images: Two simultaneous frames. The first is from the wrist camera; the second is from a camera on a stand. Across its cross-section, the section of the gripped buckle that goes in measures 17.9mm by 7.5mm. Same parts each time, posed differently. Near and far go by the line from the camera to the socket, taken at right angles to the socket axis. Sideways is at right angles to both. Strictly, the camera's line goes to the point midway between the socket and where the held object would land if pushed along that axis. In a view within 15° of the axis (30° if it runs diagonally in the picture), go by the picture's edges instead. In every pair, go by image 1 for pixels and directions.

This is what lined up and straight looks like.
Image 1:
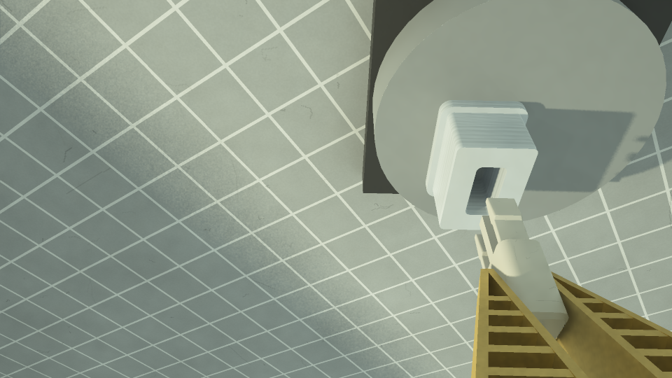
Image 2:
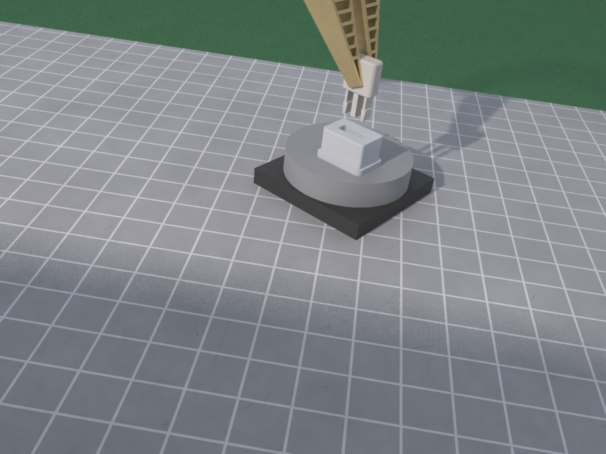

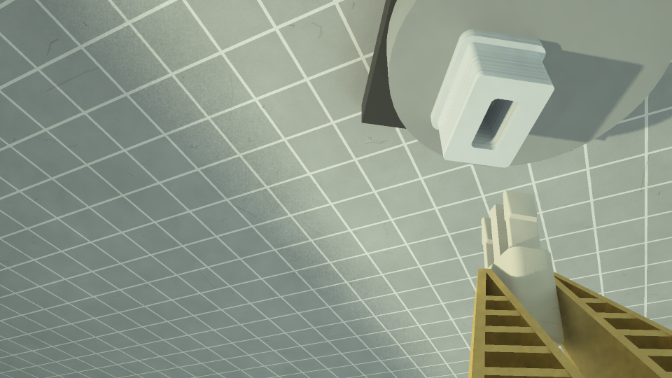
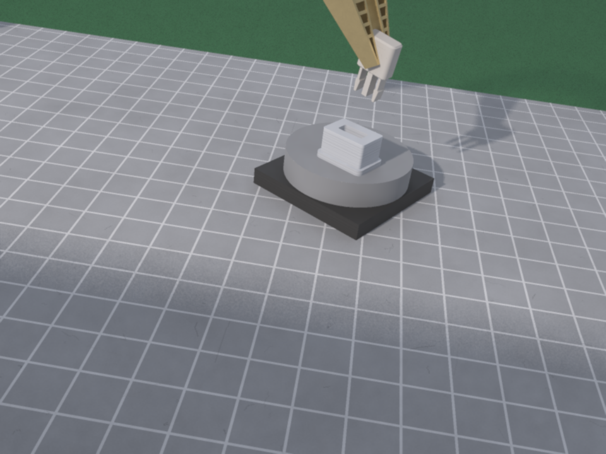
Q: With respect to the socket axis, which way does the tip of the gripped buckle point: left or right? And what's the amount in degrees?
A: right, 7.4°

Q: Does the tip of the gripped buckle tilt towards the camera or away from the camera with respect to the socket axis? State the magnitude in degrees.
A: towards, 6.9°

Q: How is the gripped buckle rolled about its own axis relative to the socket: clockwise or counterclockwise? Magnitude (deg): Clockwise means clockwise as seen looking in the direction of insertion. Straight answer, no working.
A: counterclockwise, 0.1°
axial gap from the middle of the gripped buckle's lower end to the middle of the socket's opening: 28 mm

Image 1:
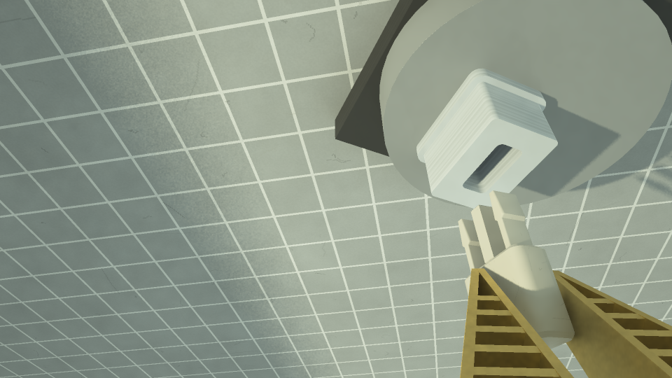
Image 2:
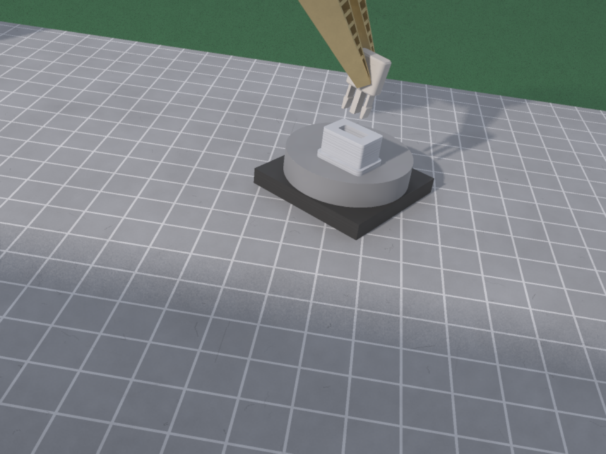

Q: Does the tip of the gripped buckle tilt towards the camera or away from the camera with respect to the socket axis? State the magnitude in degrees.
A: towards, 9.4°

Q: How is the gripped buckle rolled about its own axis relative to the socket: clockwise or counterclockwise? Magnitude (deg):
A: counterclockwise, 2.2°
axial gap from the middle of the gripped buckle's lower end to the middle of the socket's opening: 15 mm
